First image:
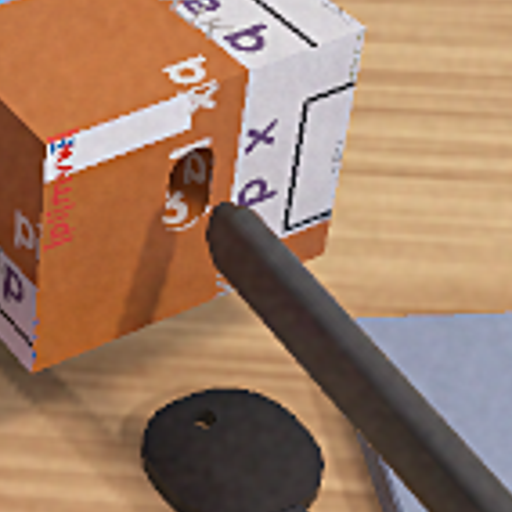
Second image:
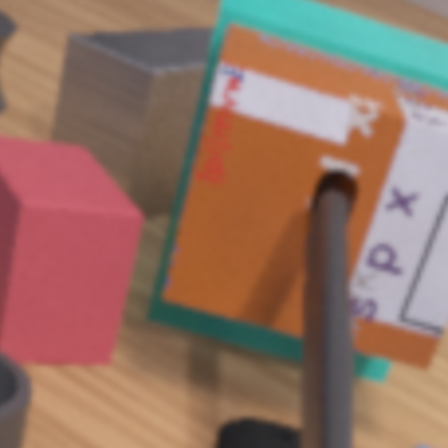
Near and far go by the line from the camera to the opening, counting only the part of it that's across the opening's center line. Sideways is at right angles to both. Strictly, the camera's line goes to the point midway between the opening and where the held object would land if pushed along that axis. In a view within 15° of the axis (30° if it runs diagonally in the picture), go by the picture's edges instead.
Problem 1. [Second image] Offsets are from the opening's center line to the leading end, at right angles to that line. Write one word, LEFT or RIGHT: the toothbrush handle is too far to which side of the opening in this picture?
LEFT
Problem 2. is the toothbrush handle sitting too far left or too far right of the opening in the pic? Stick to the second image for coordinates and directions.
too far left
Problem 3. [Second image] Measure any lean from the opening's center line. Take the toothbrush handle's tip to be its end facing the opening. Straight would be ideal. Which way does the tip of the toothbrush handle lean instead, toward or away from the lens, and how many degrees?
Toward the lens, 8°
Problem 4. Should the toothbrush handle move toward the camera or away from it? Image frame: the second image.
away
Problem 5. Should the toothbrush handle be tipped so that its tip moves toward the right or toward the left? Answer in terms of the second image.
Its tip should move toward the left.
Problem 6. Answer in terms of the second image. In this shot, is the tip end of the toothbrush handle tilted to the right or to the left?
It's tilted to the right.
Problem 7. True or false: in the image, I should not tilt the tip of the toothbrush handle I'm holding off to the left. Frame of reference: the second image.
False
